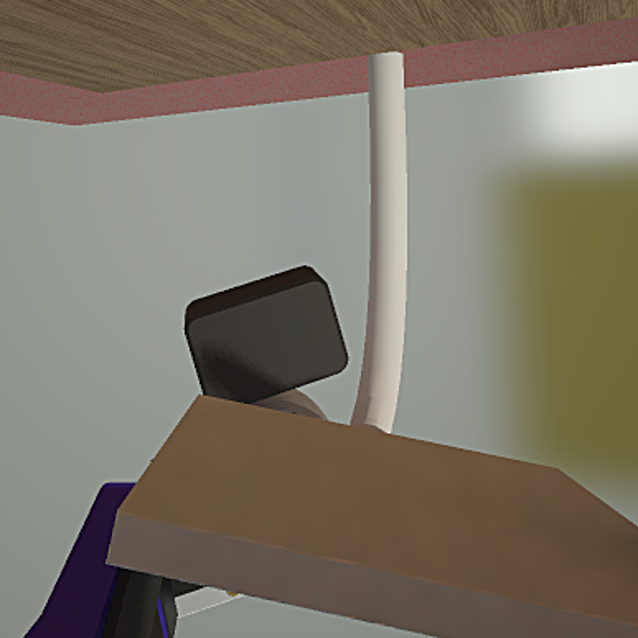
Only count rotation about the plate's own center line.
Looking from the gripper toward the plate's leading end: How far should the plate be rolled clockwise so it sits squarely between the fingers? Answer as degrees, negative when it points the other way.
-12
